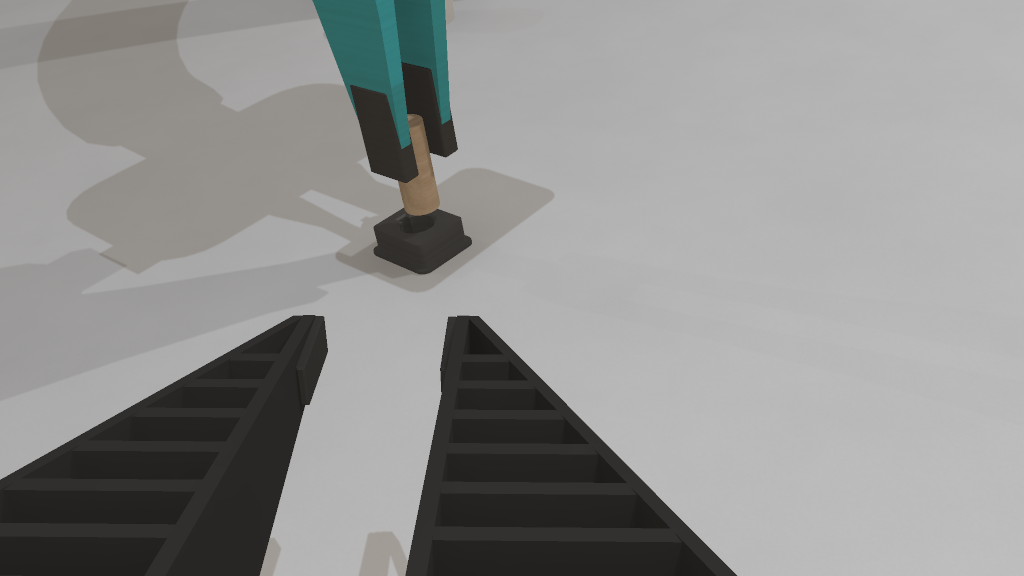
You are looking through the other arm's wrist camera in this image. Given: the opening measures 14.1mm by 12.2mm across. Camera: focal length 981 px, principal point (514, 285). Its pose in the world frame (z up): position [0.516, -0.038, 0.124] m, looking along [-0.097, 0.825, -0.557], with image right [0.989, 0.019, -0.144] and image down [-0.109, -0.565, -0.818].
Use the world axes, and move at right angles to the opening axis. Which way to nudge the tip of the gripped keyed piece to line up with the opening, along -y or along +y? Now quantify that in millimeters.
2.4 mm +y

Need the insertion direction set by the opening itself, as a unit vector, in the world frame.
[0.00, 0.00, -1.00]

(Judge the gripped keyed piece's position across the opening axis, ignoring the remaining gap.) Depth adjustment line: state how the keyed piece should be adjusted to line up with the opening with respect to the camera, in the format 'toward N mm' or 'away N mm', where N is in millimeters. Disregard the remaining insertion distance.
away 3.1 mm

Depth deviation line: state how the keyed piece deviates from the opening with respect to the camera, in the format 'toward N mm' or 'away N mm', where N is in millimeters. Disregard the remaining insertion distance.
toward 3.1 mm

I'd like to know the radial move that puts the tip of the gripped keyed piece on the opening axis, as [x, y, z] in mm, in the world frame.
[-3.6, 2.4, 0.0]

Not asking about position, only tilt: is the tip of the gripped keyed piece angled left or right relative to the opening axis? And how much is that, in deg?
0°
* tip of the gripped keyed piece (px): (422, 205)
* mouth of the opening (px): (416, 222)
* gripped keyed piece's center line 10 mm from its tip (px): (416, 179)
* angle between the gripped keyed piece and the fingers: 0°
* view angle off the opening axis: 61°
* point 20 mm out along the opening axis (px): (404, 170)
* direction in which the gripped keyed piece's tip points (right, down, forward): [0.13, 0.81, 0.58]
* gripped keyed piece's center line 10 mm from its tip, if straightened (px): (416, 179)
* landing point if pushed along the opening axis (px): (426, 225)
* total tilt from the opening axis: 1°
